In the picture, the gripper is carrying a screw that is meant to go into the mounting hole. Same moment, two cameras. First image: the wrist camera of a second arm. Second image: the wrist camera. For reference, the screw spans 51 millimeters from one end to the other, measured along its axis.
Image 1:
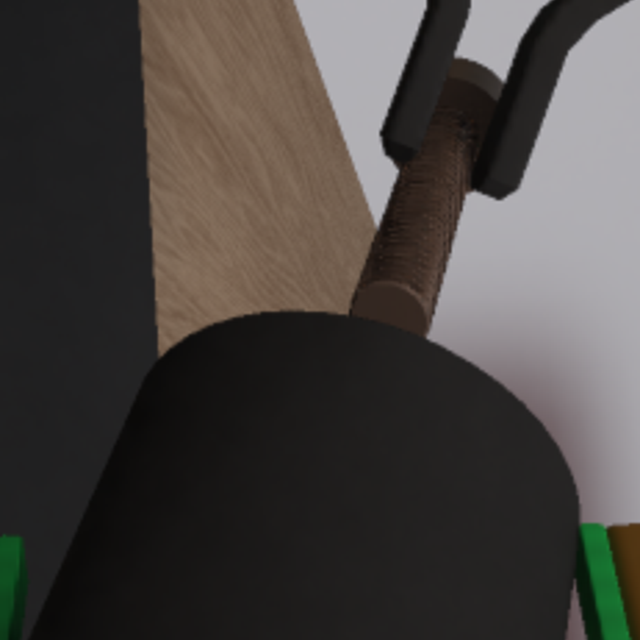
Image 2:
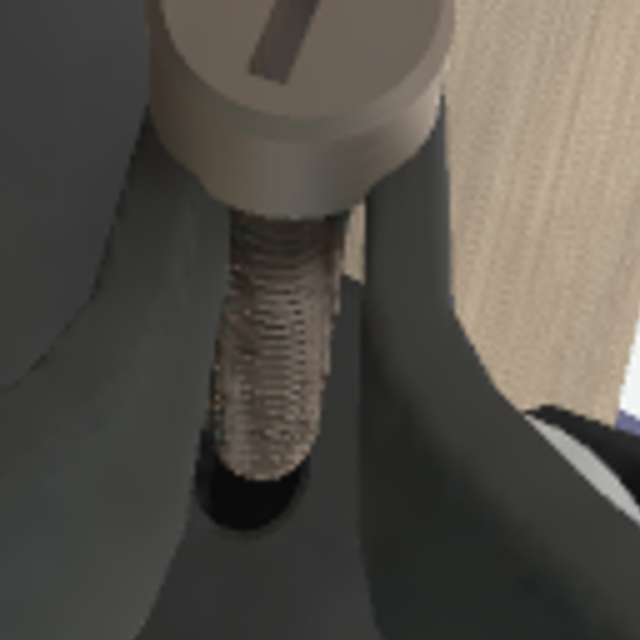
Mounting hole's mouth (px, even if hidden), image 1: (319, 479)
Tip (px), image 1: (388, 319)
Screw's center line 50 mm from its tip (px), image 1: (453, 116)
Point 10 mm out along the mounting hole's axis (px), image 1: (347, 389)
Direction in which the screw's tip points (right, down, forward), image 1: [-0.22, 0.26, -0.94]
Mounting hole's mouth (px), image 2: (245, 462)
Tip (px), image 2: (263, 419)
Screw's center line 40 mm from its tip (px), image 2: (291, 112)
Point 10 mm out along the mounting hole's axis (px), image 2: (240, 452)
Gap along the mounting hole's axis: 21 mm
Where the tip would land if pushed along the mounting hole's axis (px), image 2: (270, 444)
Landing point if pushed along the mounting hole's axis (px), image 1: (336, 498)
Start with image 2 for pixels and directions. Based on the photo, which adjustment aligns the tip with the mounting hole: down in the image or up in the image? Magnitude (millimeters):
Down, 1 mm
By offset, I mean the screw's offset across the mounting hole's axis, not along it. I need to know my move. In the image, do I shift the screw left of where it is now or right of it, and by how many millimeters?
Left of it, 2 mm
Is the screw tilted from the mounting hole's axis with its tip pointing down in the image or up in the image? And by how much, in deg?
Down, 16°
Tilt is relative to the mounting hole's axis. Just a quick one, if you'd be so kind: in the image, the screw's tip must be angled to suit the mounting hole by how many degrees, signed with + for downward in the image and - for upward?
-16°
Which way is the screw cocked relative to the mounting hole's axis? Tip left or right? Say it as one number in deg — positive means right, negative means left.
-3
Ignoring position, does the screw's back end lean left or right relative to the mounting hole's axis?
Right
